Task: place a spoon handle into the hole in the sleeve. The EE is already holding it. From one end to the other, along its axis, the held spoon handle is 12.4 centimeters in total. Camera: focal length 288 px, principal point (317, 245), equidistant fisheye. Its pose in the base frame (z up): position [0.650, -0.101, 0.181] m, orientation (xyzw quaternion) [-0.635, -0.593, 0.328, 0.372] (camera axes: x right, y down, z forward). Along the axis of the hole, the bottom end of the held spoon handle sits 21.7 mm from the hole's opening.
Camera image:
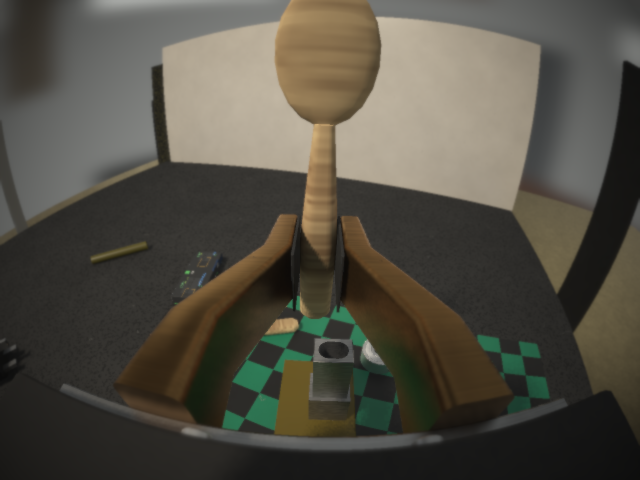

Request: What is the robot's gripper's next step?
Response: Swing the spoon handle's top 8° away from the camera, pivoting on its leading end. Turn it 4° clockwise, as seen from its top. Shift the spoon handle 10.0 mm right and 2.9 mm toward the camera. Then guide it straight in.
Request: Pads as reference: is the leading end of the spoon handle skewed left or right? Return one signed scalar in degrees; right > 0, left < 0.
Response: -1
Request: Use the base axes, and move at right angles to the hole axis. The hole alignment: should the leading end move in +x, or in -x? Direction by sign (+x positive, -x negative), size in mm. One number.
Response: +4.3
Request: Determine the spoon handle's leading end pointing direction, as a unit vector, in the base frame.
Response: [-0.14, 0.00, -0.99]
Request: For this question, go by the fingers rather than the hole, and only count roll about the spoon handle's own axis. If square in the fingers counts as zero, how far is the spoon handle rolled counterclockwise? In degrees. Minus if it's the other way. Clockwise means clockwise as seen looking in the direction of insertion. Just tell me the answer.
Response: +2
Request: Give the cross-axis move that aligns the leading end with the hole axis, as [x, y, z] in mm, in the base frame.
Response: [4.3, 9.5, 0.0]
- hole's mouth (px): (333, 349)
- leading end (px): (314, 314)
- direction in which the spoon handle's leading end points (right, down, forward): [-0.04, 0.78, 0.63]
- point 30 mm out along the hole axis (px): (338, 306)
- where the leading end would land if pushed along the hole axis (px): (314, 344)
